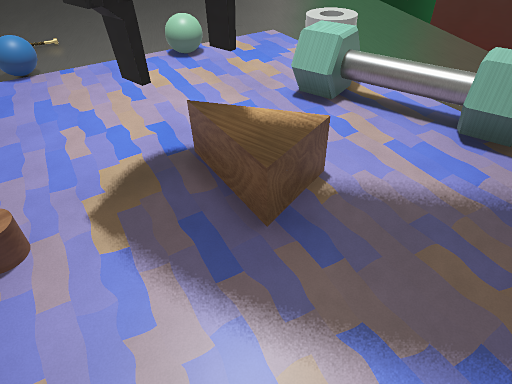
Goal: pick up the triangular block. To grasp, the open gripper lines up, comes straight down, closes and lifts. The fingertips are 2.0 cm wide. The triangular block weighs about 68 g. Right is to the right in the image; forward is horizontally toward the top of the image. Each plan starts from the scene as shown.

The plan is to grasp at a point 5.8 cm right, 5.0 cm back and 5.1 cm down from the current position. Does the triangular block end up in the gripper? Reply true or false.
false

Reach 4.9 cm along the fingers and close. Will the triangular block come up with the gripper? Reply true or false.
true

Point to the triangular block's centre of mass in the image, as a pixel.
(259, 153)
